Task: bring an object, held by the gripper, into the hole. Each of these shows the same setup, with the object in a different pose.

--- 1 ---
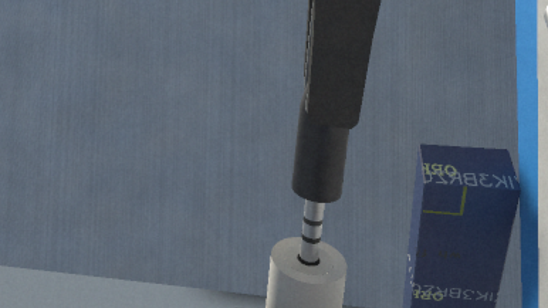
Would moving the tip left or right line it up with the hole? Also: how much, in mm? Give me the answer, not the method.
0.0 mm
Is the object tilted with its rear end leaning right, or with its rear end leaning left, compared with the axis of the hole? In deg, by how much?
0°
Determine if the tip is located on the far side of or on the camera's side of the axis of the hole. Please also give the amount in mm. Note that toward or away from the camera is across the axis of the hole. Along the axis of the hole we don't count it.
0.0 mm
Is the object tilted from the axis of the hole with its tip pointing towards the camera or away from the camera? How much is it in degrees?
0°

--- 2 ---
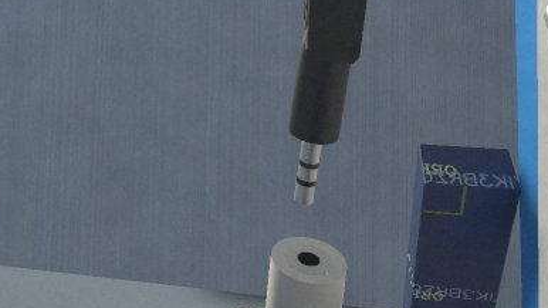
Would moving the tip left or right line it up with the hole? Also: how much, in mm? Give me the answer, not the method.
Right, 2.1 mm
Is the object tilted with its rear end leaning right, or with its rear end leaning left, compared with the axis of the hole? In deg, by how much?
Right, 2°
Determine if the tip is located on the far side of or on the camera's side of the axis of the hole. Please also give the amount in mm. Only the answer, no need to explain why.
Far side, 0.3 mm
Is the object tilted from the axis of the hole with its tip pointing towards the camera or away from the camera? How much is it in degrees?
Away, 1°

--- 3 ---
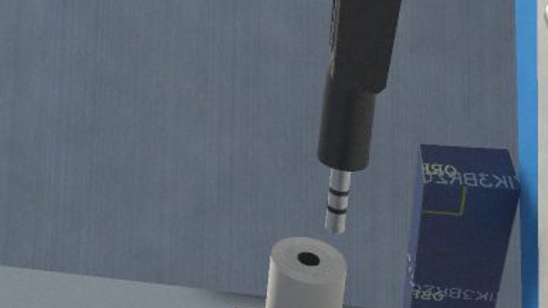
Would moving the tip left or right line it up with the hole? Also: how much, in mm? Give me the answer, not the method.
Left, 4.0 mm
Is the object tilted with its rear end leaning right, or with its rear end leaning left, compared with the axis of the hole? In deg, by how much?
0°
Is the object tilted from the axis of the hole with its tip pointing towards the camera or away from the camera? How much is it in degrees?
0°

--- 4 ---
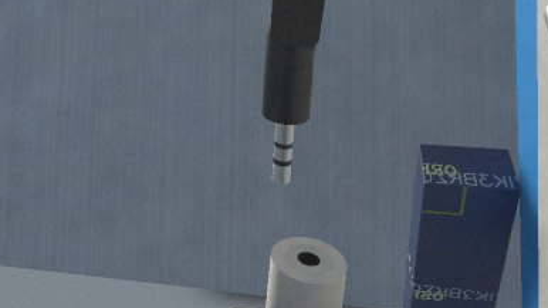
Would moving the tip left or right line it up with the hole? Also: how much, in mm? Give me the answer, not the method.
Right, 6.6 mm
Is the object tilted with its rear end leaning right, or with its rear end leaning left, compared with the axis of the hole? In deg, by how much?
Left, 2°
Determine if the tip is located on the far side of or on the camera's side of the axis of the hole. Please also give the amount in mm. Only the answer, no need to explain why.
Far side, 5.8 mm
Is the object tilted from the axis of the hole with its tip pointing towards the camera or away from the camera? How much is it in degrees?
Away, 1°

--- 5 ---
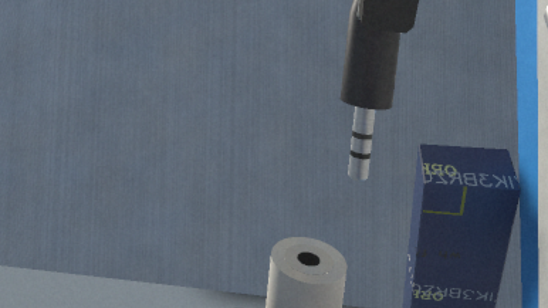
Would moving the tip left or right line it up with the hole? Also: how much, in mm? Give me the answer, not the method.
Left, 6.9 mm
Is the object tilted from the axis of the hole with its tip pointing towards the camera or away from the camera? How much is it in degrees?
Towards, 7°

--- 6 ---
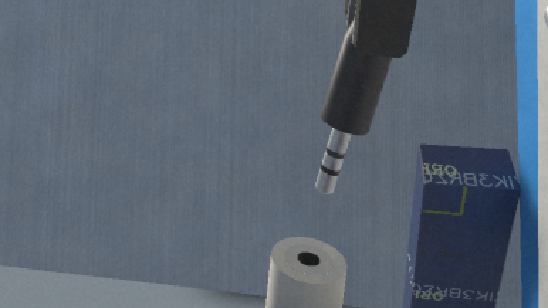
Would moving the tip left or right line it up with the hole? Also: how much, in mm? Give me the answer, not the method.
Left, 1.3 mm
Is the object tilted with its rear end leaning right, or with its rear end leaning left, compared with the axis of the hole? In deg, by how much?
Right, 10°
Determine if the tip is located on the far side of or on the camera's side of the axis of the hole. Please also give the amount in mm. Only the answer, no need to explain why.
Far side, 3.7 mm

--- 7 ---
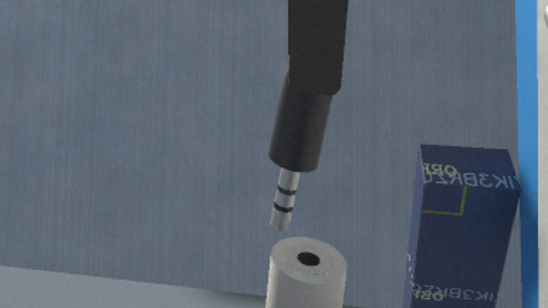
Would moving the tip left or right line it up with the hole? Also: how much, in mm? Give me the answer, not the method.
Right, 6.0 mm
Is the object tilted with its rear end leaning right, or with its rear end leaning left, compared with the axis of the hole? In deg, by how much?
Right, 5°
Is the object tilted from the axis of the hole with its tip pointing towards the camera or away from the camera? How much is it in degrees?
Away, 1°

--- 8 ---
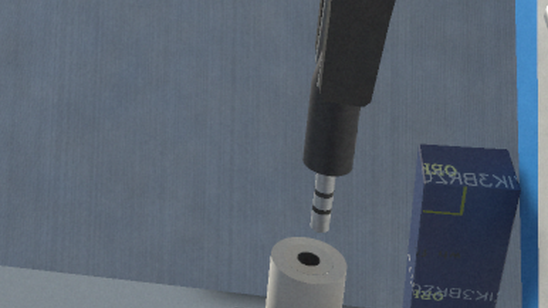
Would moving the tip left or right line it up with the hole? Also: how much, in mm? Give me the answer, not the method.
Left, 1.3 mm
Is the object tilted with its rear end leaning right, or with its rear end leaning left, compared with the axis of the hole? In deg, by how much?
0°
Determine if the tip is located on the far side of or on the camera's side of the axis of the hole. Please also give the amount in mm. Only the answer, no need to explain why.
Far side, 3.0 mm
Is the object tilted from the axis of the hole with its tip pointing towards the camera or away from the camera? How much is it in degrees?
Away, 4°
